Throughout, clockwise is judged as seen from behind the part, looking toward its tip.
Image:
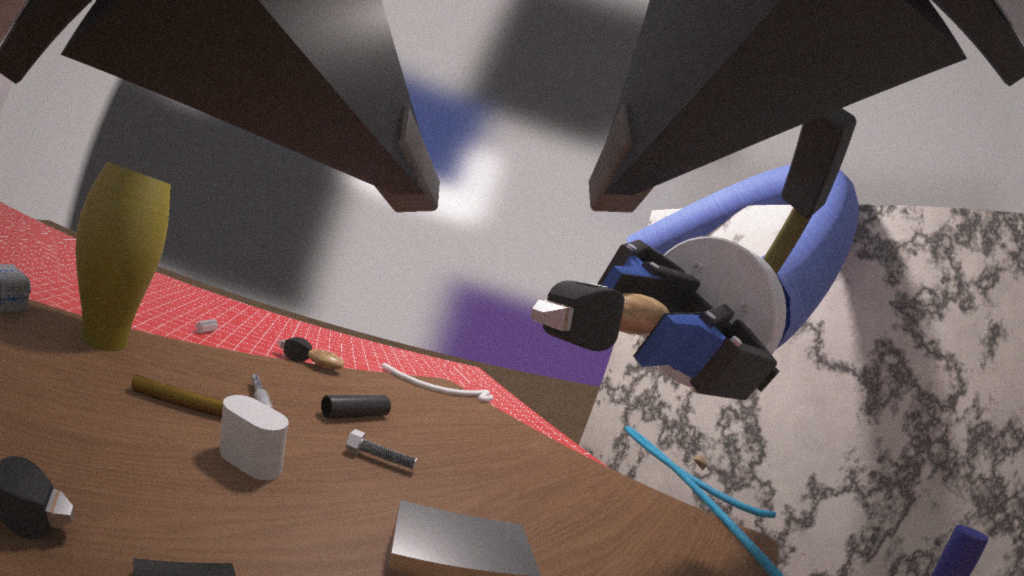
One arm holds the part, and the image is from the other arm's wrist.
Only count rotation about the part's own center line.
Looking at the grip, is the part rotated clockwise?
Yes

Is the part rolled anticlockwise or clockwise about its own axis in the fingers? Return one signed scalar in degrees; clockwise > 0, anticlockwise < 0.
+27

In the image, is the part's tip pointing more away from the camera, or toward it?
Toward
